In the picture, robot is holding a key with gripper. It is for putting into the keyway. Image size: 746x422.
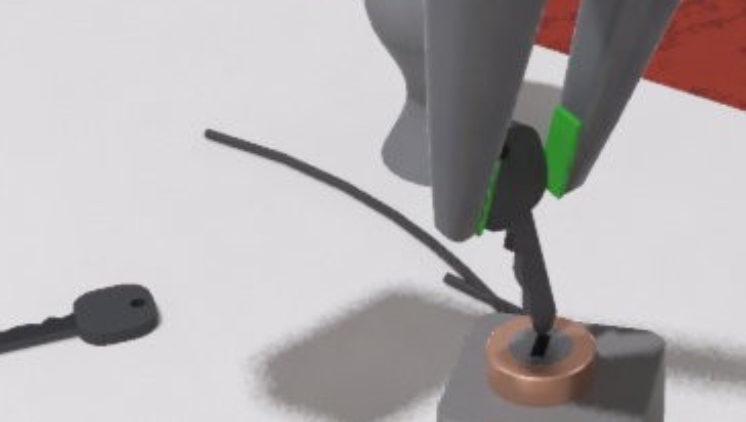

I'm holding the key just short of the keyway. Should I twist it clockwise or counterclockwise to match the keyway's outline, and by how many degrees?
Counterclockwise, 33 degrees.
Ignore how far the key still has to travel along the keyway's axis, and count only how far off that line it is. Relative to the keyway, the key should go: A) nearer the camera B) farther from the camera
A
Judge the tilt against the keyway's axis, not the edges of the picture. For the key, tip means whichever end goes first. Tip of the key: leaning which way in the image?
Right
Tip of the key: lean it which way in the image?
Left
